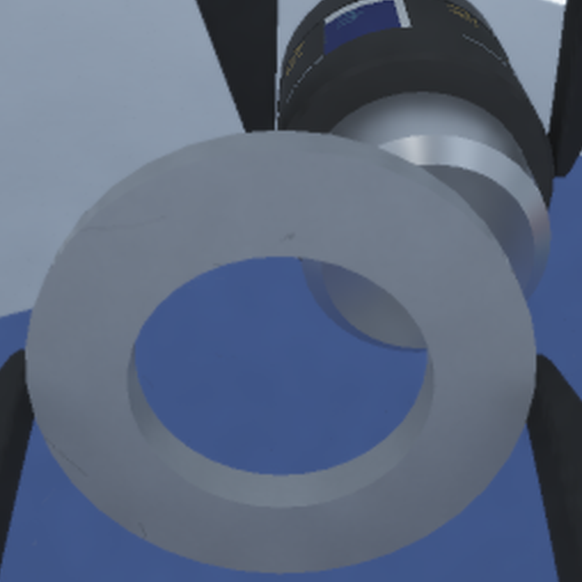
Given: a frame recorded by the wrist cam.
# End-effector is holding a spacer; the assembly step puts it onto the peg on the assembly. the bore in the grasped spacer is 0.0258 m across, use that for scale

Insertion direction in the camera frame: [0.04, -0.44, 0.90]
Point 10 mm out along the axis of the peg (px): (440, 322)
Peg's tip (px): (429, 261)
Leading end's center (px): (280, 363)
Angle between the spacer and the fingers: 14 degrees
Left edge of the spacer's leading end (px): (43, 376)
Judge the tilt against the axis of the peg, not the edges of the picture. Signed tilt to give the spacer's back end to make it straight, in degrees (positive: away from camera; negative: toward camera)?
+4°
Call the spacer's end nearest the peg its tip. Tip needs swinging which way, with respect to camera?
Toward the camera.
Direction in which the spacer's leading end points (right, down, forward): [0.01, -0.37, 0.93]
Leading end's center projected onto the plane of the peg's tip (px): (284, 299)
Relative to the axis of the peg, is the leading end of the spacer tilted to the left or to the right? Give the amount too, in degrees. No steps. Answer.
2 degrees left
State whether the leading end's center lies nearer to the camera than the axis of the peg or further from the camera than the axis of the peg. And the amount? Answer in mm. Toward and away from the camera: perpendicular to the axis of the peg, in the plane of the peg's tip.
3.2 mm further
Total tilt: 5 degrees
